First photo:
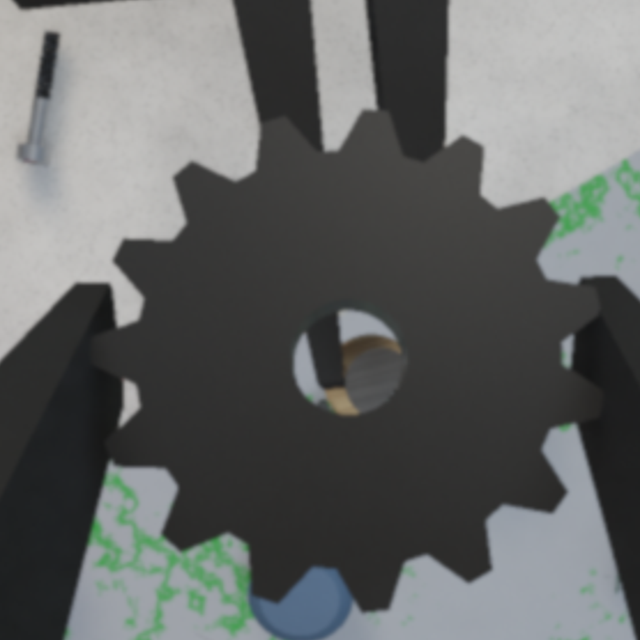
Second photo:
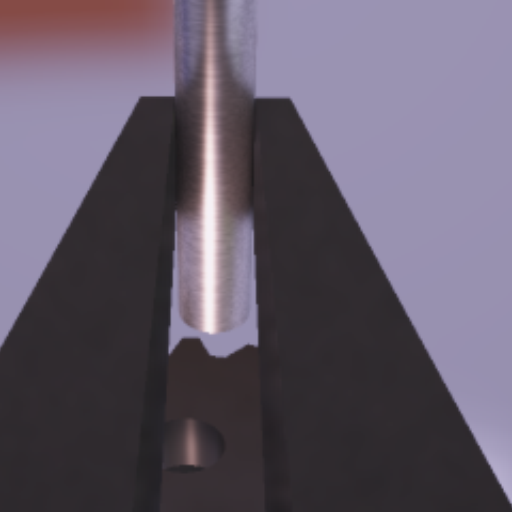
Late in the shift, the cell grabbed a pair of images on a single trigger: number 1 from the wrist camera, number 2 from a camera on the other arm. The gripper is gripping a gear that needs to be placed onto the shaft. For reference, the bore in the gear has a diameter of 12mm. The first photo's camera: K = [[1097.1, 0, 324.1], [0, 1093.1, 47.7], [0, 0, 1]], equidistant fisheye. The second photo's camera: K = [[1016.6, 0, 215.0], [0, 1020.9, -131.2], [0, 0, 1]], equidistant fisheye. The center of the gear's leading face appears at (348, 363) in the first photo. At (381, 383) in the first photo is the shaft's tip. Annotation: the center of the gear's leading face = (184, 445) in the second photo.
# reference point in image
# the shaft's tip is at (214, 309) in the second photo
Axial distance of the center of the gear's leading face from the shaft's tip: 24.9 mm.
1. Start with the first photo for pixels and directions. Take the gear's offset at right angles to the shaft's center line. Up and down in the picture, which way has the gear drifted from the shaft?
Up
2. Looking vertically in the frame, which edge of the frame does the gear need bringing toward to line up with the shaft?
The bottom edge
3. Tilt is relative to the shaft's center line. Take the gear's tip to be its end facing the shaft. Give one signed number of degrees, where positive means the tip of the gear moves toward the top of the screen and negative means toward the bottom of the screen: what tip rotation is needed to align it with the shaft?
3.6
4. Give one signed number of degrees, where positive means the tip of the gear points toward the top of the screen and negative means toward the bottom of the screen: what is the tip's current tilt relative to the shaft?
-3.6
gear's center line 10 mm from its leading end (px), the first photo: (348, 356)
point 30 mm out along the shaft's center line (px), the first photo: (391, 386)
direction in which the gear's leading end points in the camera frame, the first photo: [0.01, 0.35, 0.94]
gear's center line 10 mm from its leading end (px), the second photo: (186, 489)
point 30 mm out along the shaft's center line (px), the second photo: (213, 453)
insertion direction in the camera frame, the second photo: [0.00, -0.96, -0.27]
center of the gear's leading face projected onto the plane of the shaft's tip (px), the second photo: (181, 323)
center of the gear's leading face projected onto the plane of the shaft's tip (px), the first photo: (347, 364)
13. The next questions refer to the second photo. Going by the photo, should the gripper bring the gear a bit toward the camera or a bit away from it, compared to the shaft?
A bit away from the camera, 3 mm.
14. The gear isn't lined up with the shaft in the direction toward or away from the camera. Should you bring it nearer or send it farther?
Farther
